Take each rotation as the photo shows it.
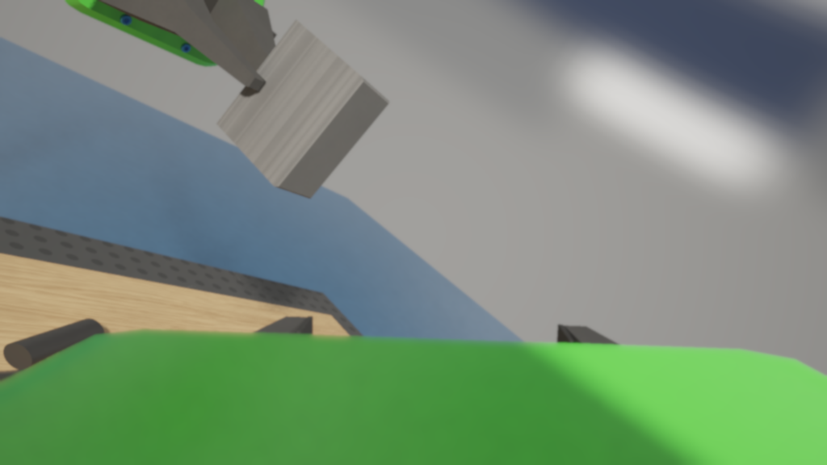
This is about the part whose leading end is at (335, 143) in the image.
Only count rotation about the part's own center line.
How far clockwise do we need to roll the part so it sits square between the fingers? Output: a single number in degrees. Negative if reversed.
-5

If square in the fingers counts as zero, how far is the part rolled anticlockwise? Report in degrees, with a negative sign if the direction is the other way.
-5
